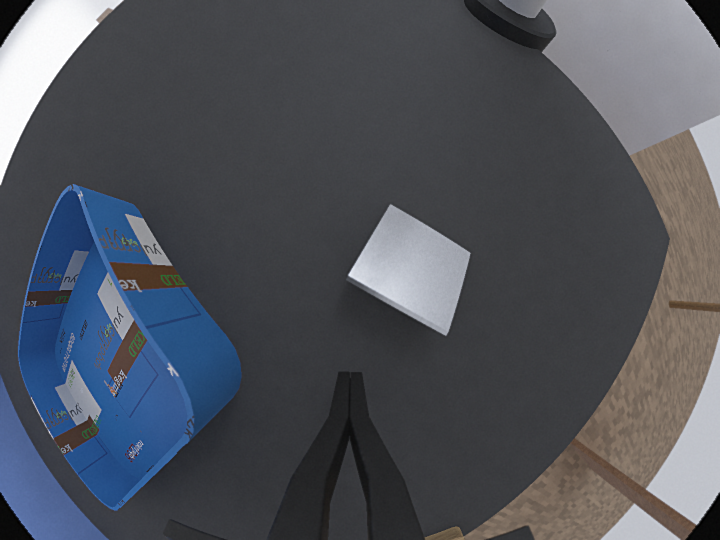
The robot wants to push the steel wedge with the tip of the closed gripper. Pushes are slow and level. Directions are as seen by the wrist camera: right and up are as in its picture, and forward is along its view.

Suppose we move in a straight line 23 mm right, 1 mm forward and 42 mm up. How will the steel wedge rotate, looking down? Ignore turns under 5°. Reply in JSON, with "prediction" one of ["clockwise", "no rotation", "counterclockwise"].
{"prediction": "no rotation"}

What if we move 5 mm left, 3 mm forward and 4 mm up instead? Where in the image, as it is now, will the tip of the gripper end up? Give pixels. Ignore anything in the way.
[338, 374]
